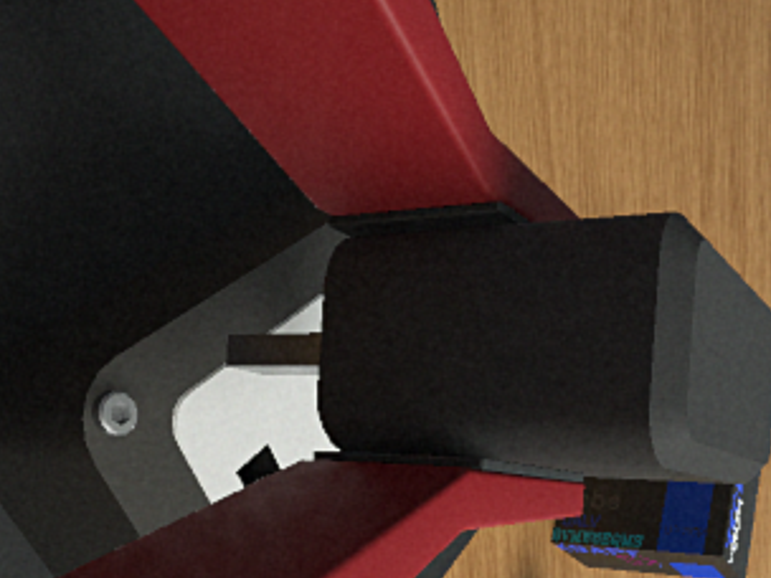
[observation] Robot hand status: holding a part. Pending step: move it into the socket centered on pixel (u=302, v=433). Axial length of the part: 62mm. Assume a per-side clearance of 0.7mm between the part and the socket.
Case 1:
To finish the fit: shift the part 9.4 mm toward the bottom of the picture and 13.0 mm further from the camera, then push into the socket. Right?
Not yet. Twist the part 38.3° anticlockwise, as seen from its tail end. Then make that move, and guide it straight in.

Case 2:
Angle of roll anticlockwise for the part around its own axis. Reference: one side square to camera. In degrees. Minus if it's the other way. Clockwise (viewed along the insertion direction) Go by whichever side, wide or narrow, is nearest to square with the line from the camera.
-9.8
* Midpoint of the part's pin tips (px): (304, 370)
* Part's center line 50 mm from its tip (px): (637, 369)
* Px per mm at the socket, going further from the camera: 4.4
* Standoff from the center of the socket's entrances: 12.3 mm
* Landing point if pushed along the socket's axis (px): (237, 370)
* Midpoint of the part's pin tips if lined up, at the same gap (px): (365, 435)
